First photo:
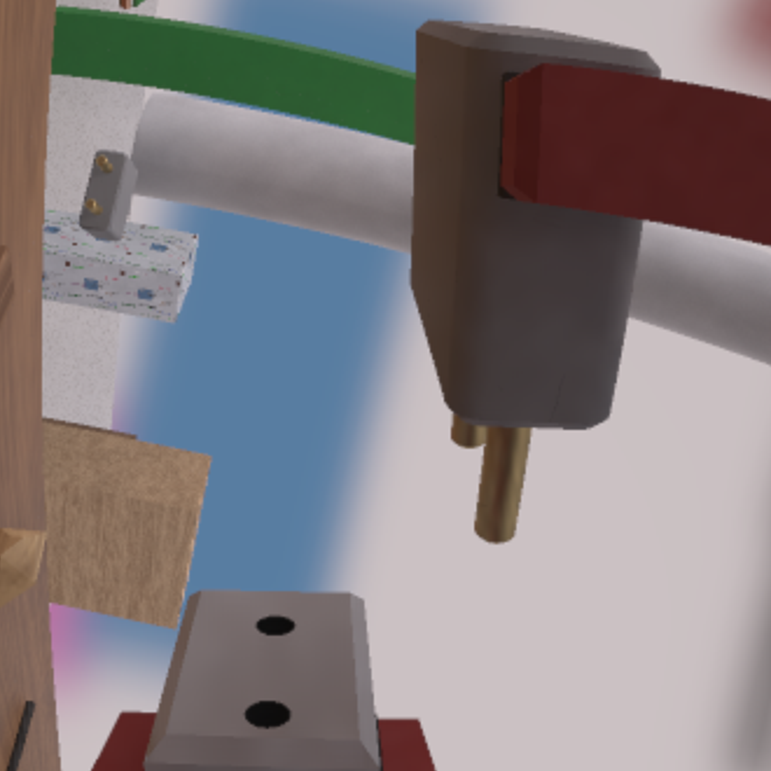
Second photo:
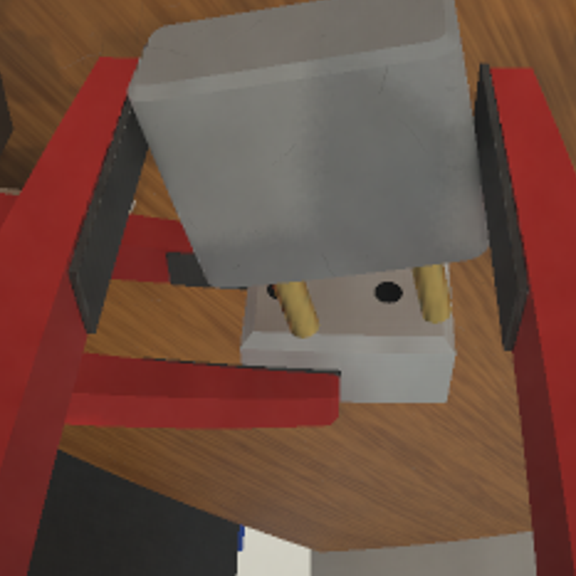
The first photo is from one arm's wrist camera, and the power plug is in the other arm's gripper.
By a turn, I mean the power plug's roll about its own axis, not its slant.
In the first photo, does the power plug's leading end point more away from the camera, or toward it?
Away
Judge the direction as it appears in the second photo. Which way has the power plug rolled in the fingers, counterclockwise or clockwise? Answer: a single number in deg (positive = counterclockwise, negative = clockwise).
0
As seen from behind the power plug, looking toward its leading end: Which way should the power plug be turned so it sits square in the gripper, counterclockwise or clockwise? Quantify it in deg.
0°
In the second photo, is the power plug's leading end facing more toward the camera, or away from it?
Away
